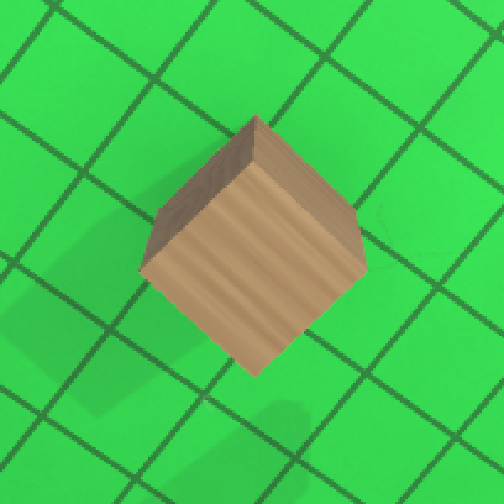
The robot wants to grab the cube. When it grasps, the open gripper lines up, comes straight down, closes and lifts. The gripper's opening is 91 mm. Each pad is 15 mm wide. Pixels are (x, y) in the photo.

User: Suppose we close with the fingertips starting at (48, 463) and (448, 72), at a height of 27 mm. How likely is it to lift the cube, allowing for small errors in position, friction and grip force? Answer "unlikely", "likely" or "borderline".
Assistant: borderline
